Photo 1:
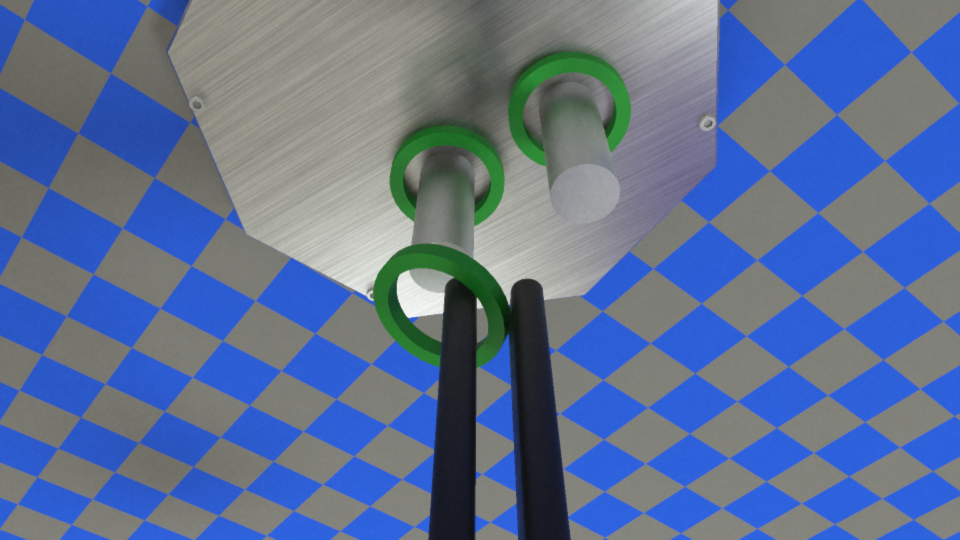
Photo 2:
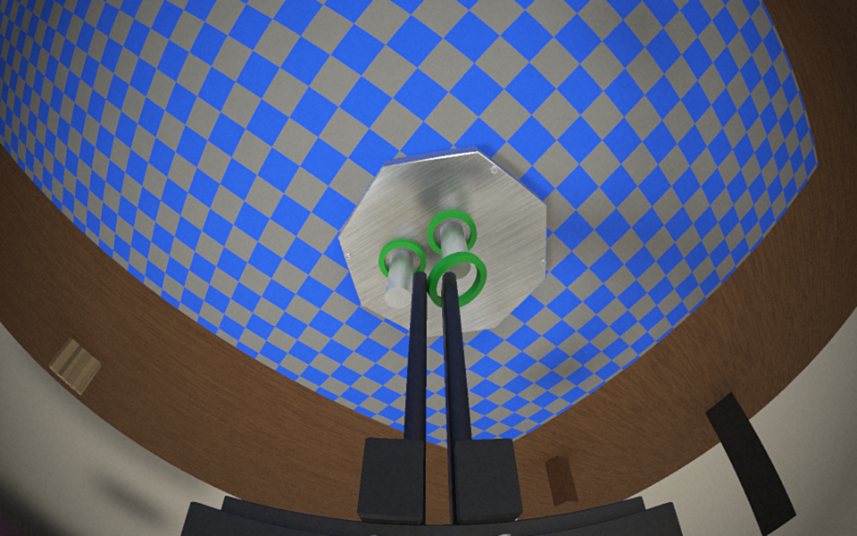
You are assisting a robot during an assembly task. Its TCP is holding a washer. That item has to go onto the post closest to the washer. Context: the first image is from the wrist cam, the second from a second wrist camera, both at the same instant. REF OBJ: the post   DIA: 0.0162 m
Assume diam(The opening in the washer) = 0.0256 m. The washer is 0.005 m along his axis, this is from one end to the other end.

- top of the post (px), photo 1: [441, 268]
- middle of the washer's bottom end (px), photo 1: [445, 303]
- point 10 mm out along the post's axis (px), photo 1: [439, 293]
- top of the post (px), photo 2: [456, 267]
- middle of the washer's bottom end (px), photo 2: [455, 278]
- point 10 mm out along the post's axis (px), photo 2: [457, 277]
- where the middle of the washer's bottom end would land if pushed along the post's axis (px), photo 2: [453, 266]
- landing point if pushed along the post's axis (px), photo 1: [447, 270]
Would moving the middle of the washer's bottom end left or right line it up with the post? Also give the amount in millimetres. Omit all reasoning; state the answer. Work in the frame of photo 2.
right, 1.3 mm
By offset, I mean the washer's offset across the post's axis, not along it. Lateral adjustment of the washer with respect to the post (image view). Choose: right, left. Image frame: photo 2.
Right
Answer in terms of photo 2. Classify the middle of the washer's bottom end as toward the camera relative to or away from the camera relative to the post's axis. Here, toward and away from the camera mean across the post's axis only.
toward
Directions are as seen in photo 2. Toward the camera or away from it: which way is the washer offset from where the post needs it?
Toward
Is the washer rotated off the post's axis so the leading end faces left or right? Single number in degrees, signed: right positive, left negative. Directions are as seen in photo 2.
-21
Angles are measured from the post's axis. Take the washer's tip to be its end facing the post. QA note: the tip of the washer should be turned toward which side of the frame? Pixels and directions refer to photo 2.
Right
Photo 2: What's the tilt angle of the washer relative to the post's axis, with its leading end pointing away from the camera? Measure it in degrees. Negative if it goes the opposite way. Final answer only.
-5
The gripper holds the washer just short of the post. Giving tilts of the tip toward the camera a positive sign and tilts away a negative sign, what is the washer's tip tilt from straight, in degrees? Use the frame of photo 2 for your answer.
+5°
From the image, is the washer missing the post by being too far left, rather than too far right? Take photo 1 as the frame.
No
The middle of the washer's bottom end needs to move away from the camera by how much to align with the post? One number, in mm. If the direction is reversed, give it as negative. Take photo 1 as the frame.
-0.6
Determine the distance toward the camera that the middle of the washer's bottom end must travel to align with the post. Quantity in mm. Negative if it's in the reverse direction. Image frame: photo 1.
+0.6
